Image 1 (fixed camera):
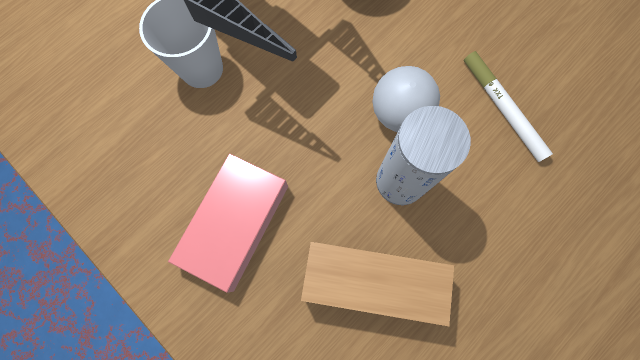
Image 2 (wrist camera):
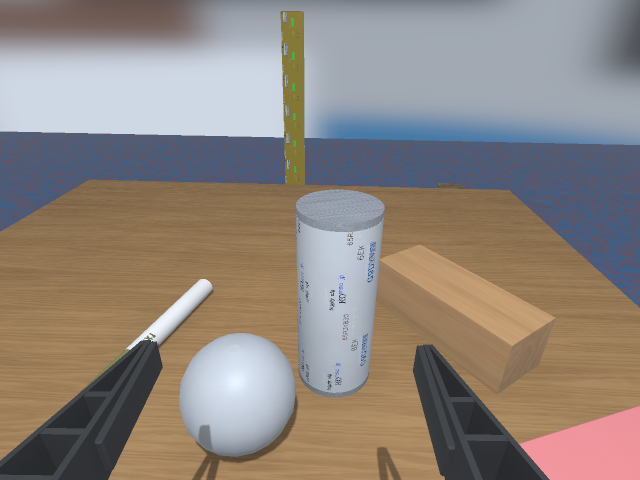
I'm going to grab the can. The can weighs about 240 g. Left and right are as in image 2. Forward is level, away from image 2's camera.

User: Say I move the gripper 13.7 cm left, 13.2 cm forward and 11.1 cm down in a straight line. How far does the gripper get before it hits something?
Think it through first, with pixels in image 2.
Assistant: Path of the gripper's tip: (287, 355) to (120, 337)
Height above the table: 13.3 cm to 2.2 cm
After 12.0 cm, a finger hits the ball at (239, 351).
Answer: About 12.0 cm
